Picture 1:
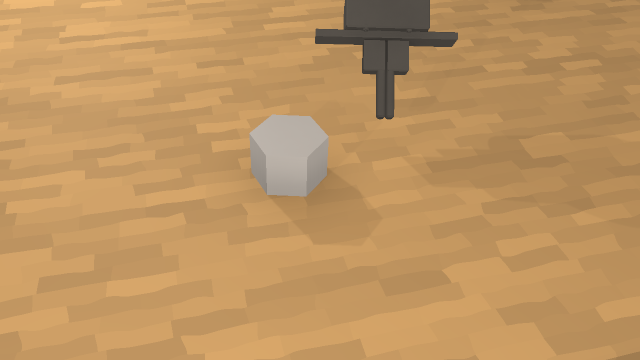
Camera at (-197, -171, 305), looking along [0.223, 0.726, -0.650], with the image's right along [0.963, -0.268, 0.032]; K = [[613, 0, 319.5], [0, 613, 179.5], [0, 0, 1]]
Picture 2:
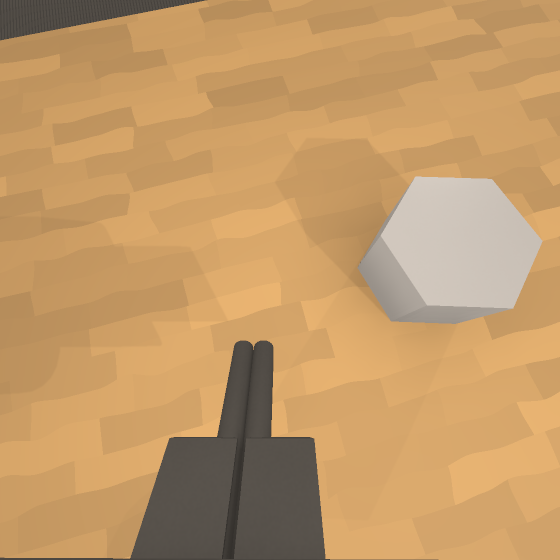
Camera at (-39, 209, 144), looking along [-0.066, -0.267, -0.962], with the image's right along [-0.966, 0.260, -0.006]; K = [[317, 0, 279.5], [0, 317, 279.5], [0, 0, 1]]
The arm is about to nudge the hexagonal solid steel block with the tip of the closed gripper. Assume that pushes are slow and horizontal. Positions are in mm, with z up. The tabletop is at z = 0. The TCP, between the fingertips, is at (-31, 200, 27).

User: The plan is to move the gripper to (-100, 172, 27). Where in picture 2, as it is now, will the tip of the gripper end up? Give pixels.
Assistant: (405, 234)

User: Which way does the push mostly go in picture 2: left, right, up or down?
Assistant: right

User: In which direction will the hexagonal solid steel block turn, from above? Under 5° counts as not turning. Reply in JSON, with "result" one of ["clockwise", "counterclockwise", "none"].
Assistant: {"result": "clockwise"}
